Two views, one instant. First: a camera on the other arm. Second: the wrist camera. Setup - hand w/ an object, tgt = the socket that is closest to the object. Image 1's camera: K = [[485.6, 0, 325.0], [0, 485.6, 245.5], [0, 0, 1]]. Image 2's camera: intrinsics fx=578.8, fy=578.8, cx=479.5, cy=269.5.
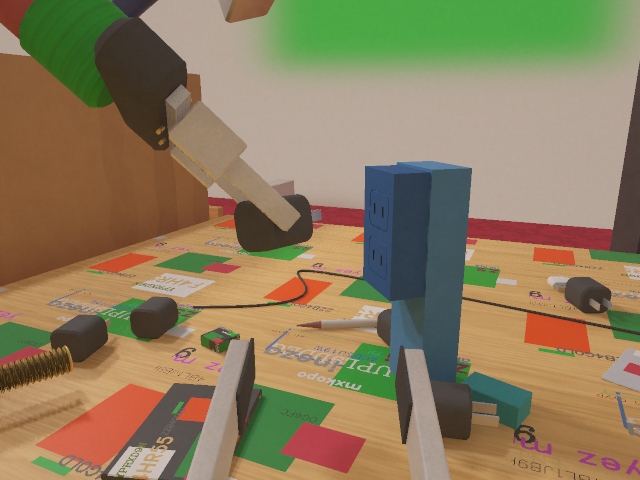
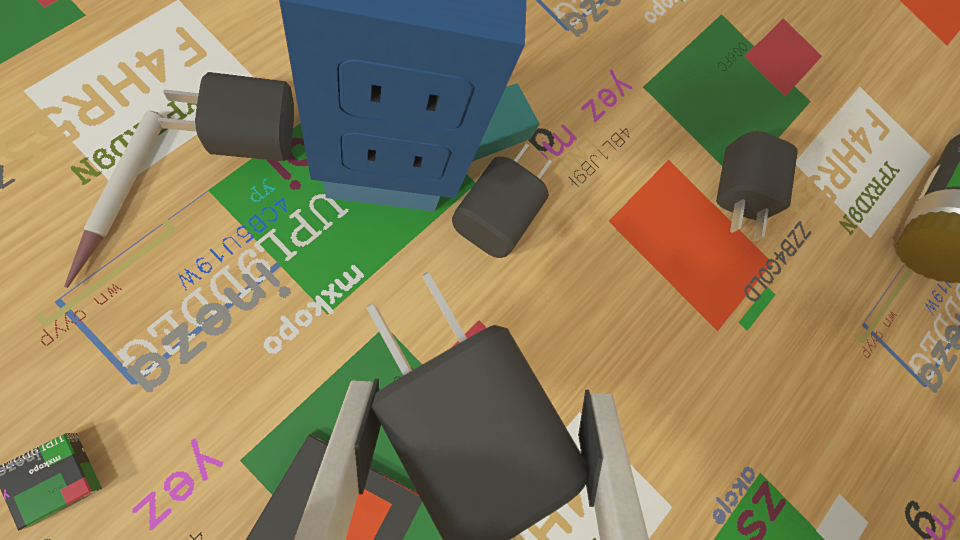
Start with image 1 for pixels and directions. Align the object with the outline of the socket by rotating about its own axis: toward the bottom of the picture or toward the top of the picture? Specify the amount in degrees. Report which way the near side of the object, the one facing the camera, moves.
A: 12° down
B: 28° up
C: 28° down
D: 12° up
A
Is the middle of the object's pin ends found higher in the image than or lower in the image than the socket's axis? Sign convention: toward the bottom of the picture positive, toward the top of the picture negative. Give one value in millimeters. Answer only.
0.4
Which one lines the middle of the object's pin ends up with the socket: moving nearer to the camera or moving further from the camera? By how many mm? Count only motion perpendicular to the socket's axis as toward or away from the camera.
further, 2.6 mm
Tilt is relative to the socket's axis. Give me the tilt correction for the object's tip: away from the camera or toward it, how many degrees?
Toward the camera, 33°
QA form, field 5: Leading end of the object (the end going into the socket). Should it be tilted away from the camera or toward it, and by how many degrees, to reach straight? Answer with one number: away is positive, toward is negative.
-33°
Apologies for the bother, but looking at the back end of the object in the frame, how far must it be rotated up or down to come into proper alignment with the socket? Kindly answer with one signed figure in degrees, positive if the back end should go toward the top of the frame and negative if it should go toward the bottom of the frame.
+5°
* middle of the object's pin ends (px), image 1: [312, 215]
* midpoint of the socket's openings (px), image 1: [378, 210]
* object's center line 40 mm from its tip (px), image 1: [264, 224]
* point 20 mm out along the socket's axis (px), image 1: [349, 212]
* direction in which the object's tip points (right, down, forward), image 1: [0.63, -0.17, 0.76]
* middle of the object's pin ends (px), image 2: [398, 290]
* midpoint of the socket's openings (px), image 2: [404, 98]
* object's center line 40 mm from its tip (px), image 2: [497, 467]
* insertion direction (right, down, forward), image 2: [0.05, -0.96, 0.26]
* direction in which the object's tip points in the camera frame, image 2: [-0.50, -0.85, 0.15]
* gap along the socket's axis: 44.2 mm
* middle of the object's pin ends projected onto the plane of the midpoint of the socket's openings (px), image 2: [416, 99]
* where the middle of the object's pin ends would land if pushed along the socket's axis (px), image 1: [380, 210]
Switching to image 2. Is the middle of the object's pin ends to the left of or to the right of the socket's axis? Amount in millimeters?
right, 2.7 mm
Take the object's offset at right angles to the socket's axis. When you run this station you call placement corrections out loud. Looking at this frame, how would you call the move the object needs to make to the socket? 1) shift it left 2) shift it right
1
